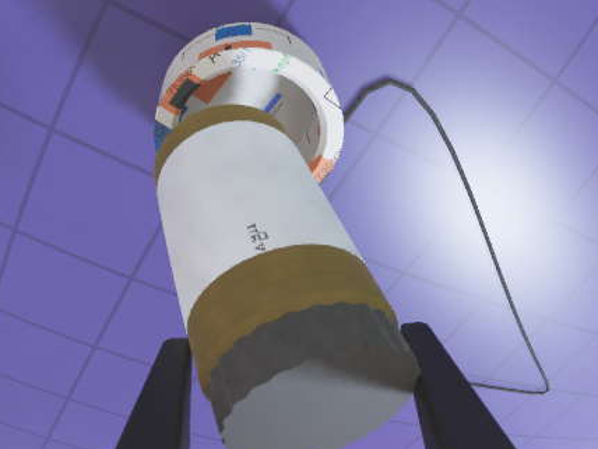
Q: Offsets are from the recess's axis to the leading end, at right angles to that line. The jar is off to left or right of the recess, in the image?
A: Left
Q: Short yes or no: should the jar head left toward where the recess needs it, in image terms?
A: No
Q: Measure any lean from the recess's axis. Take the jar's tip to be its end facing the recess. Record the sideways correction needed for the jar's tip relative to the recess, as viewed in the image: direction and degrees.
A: Right, 11°
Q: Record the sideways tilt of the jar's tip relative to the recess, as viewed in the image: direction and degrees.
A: Left, 11°
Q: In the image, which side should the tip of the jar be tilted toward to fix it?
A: Right
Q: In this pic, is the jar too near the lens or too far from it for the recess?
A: Too far
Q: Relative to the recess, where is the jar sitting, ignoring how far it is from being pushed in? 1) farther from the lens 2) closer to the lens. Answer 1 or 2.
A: 1
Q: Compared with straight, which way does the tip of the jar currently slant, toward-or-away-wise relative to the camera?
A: Toward the camera
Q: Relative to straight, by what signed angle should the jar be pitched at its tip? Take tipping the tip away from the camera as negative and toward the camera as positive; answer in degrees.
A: -3°
